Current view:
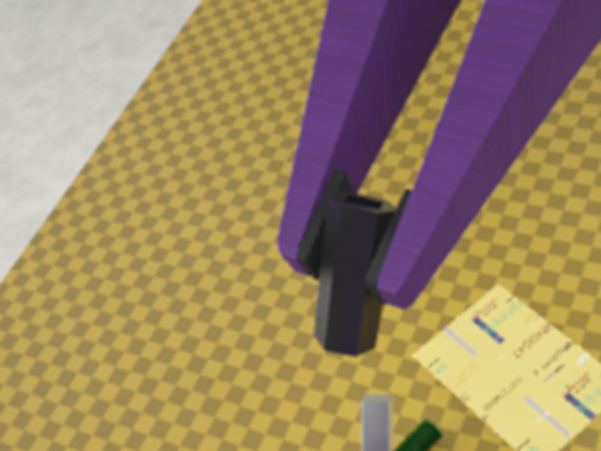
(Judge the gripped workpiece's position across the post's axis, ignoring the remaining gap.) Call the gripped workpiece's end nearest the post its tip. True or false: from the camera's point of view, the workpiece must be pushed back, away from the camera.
True
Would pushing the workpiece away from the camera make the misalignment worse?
No
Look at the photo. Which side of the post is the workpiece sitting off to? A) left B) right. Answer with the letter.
A
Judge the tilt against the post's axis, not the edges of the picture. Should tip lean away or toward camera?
toward
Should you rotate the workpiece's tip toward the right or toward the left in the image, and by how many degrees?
Toward the right, 9°
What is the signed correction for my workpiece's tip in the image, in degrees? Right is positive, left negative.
9°
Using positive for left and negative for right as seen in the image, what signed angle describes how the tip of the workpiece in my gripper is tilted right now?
9°
